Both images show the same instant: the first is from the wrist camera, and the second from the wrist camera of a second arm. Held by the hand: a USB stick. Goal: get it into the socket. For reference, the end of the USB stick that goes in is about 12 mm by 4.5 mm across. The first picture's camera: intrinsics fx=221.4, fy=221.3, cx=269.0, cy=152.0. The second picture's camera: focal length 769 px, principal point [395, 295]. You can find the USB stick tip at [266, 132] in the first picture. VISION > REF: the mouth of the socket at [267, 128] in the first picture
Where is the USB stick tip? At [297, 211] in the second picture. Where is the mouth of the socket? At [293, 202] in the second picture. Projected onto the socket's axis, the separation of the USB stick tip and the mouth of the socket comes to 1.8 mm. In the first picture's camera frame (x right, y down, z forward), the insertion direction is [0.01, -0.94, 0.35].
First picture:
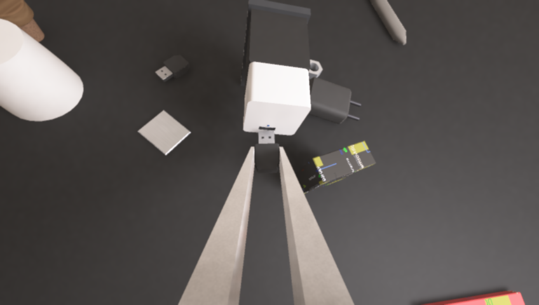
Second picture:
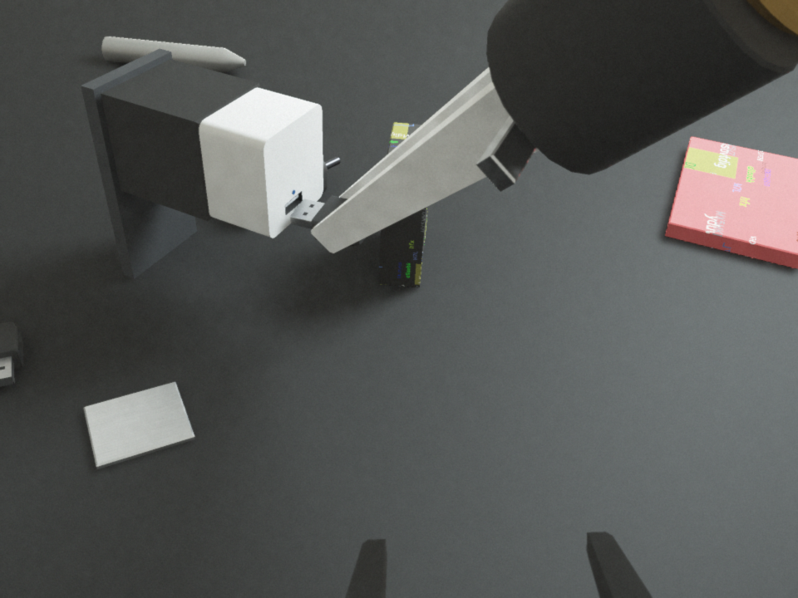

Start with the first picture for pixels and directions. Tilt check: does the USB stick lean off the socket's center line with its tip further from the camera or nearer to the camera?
further
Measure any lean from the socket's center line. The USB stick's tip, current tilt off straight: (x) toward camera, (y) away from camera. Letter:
y
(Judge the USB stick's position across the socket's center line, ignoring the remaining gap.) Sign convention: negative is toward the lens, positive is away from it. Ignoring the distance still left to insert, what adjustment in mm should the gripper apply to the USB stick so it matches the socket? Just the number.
-3.4
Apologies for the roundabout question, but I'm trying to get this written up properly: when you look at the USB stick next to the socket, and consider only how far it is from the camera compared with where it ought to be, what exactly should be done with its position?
Move it closer to the camera
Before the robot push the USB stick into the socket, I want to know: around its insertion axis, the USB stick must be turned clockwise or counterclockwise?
Clockwise
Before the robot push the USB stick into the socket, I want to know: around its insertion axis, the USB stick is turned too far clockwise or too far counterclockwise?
Too far counterclockwise
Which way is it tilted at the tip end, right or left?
left
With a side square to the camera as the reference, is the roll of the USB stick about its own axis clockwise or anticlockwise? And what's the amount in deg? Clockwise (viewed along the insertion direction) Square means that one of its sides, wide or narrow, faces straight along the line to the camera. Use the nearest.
Unclear from this view: probably between 27° clockwise and 3° anticlockwise. I'd look again from closer, or from another side.
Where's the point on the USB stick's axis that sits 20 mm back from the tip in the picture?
[266, 156]
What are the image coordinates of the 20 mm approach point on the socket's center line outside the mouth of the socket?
[266, 153]
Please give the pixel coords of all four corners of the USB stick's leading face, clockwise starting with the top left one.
[258, 131], [274, 130], [273, 133], [258, 134]
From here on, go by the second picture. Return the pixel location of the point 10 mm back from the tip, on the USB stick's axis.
[318, 216]
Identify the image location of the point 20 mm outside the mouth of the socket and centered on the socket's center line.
[336, 216]
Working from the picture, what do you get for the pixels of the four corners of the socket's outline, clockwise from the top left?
[285, 204], [301, 191], [302, 201], [285, 214]
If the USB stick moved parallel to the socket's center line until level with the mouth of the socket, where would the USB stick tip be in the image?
[294, 210]
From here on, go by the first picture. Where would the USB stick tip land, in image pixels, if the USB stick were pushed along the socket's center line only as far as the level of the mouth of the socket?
[266, 130]
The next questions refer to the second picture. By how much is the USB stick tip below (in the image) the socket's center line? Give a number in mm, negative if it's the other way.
2.8
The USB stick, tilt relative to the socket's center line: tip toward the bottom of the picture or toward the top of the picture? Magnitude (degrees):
down, 5°
